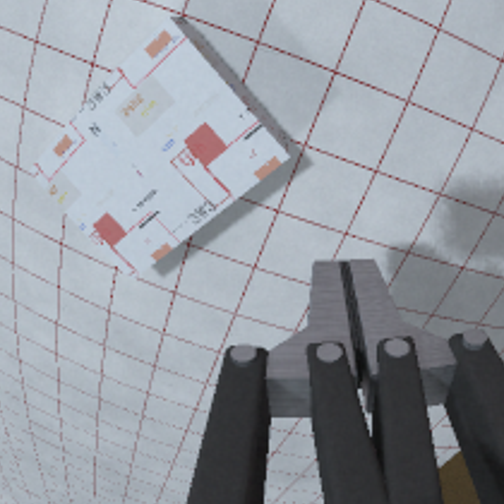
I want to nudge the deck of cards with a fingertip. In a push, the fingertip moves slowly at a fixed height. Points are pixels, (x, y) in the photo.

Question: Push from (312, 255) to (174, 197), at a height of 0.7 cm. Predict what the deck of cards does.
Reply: It slides, and turns clockwise by about 20° (seen from above).
